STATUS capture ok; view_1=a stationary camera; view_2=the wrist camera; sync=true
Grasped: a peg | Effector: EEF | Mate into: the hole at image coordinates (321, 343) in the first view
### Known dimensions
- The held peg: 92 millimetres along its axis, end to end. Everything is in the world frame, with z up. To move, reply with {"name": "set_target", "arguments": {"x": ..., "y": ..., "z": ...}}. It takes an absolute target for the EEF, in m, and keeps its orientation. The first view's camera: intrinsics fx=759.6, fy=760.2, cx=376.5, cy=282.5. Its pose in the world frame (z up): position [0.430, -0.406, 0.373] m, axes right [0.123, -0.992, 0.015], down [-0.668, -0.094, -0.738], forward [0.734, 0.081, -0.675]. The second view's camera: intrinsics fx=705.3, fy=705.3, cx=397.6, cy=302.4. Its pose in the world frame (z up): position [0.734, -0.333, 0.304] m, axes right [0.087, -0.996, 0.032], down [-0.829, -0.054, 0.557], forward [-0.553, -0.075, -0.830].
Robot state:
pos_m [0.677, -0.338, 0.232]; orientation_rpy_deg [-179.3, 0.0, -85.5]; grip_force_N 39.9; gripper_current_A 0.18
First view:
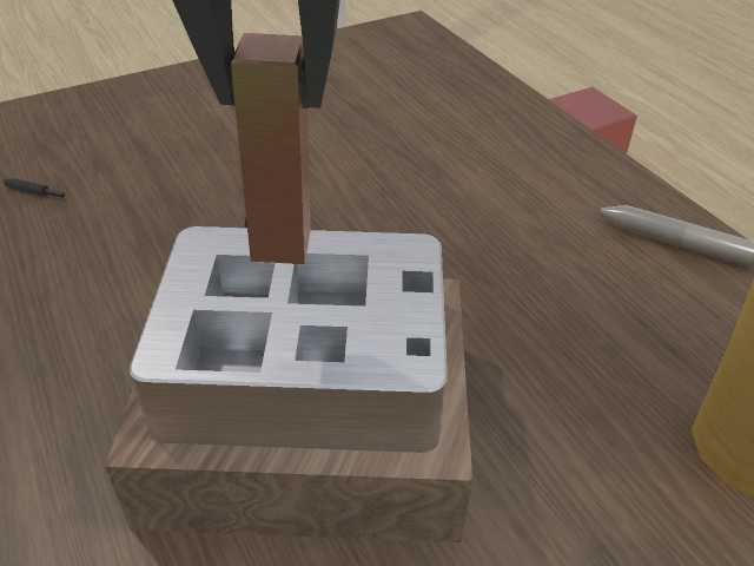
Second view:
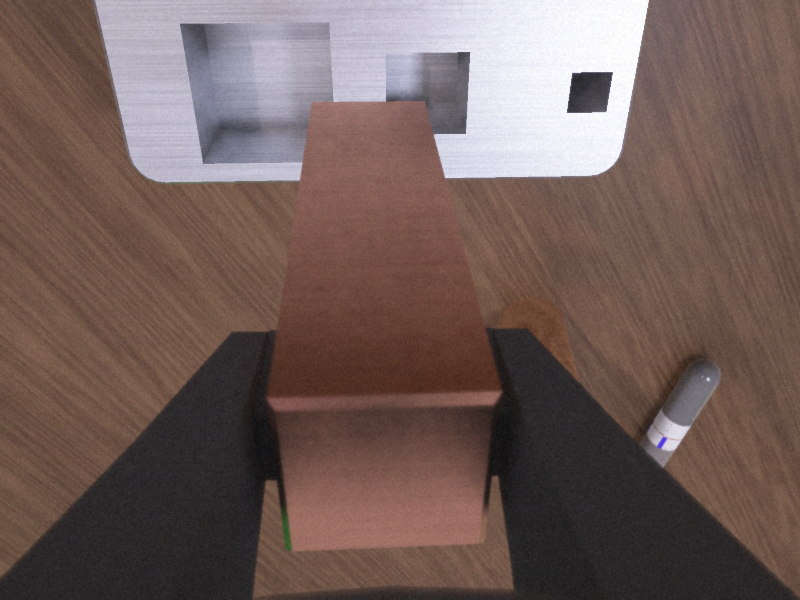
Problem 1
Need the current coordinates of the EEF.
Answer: [0.677, -0.338, 0.232]
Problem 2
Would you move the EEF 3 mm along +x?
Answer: {"name": "set_target", "arguments": {"x": 0.680, "y": -0.338, "z": 0.232}}
